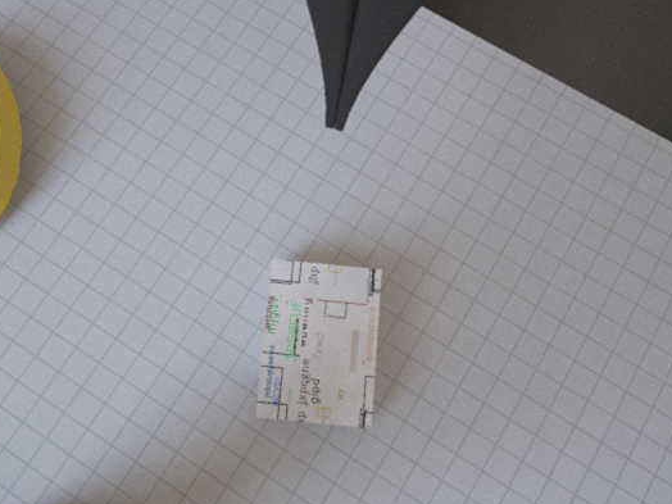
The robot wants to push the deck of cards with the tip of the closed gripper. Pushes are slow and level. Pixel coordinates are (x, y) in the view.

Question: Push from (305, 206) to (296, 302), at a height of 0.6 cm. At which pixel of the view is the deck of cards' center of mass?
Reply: (319, 342)

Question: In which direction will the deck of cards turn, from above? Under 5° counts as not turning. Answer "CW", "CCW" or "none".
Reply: CCW
